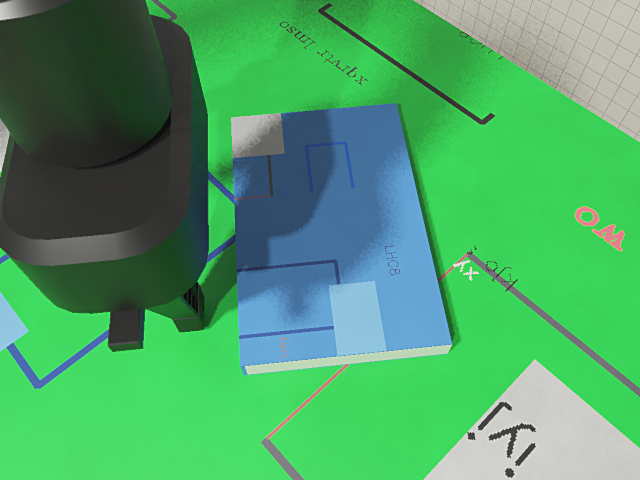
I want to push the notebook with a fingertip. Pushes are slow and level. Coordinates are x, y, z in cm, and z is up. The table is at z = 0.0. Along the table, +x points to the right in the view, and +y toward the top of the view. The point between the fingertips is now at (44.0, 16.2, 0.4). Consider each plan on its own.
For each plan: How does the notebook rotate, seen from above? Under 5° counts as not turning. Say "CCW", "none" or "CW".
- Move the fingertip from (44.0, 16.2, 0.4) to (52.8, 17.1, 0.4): CCW
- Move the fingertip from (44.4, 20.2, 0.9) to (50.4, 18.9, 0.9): CCW
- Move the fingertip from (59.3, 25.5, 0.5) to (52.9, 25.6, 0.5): CCW
